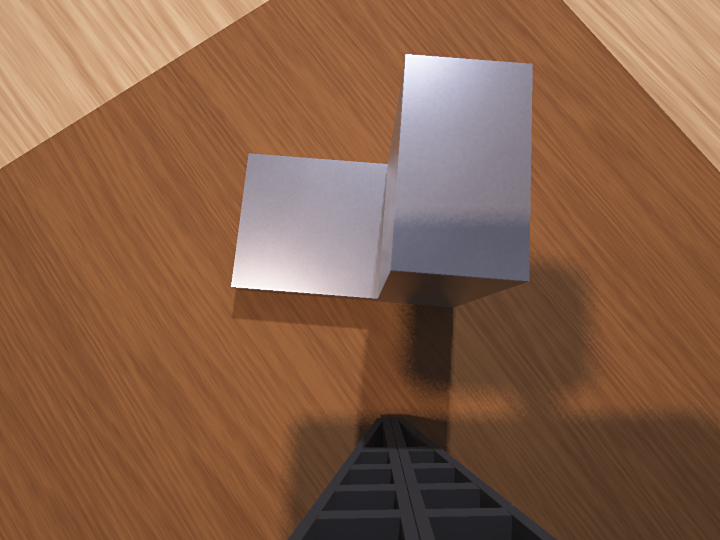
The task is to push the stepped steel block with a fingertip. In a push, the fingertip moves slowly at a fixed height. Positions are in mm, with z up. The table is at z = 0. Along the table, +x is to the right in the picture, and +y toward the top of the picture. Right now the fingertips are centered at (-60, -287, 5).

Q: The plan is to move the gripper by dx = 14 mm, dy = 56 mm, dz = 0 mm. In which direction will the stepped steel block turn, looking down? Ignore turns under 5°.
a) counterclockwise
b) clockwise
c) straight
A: a
